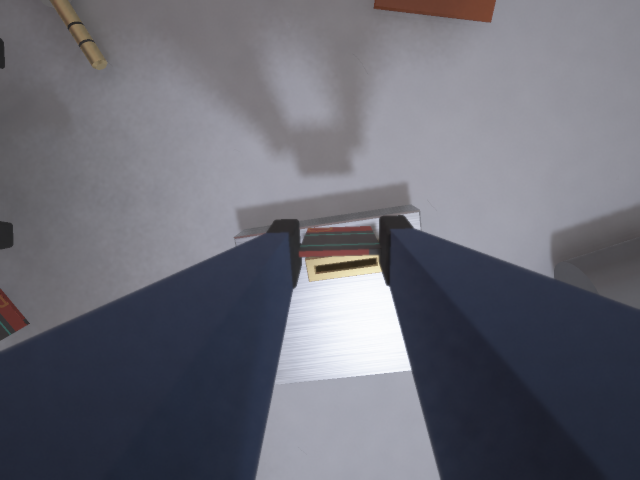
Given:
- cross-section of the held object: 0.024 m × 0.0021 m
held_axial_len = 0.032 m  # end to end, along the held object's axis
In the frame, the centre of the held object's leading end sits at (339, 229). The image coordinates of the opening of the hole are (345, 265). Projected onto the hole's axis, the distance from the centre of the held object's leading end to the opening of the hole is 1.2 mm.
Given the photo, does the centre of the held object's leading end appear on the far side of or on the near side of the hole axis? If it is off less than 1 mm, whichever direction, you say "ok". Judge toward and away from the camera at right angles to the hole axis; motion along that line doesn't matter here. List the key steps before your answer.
Leading end at (339, 229), hole at (345, 265)
Gap along the axis ≈ 1.2 mm
Pushed straight in, it lands at (339, 228)
Its miss has a component of 37.3 px to the near side
Scale that way ≈ 2.44 px/mm
Offset = 37.3 / 2.44 = 15.3 mm
Answer: near side
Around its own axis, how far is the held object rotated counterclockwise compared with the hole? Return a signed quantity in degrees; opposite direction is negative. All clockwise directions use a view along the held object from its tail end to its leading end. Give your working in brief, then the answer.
Across its leading end, its midline runs from (308, 230) to (370, 228)
Matched to the hole, that would run from (308, 233) to (370, 224)
So it's rolled about 7° clockwise
Answer: -7
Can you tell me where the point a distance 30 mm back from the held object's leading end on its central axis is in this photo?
(339, 251)
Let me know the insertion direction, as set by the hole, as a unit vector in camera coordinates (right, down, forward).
[0.05, -0.25, 0.97]
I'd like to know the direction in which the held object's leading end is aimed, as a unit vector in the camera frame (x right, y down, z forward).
[0.05, -0.25, 0.97]
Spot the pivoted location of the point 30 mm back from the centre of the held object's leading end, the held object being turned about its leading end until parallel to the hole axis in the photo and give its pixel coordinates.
(339, 251)
